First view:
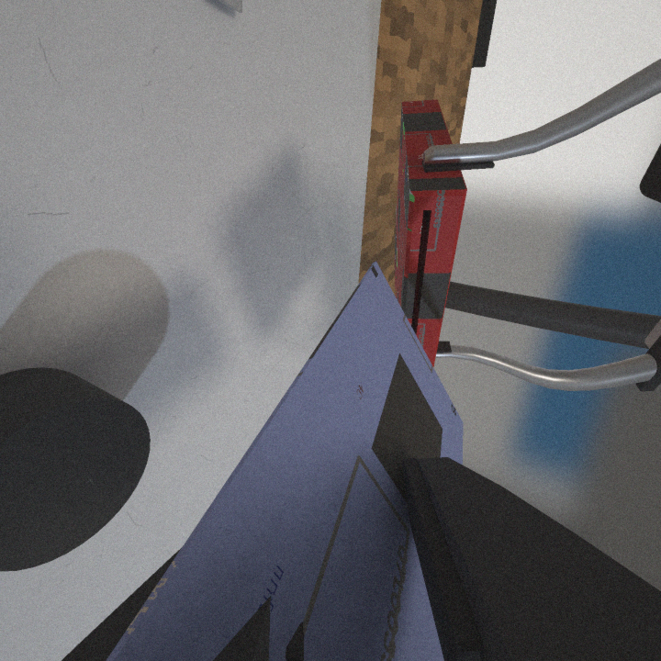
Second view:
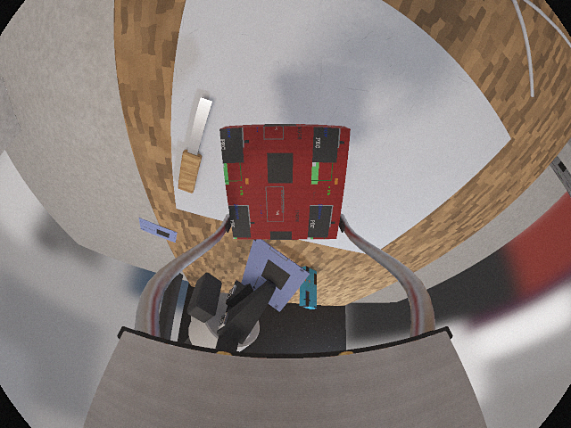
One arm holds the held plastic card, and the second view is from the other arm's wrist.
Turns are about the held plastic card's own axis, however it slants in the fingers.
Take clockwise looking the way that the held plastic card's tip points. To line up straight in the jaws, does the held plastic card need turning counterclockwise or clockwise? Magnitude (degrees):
Clockwise, 26°
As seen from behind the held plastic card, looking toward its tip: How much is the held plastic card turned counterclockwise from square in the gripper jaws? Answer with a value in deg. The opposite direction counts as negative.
26
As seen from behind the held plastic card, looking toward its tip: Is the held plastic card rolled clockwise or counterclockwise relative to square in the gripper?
Counterclockwise
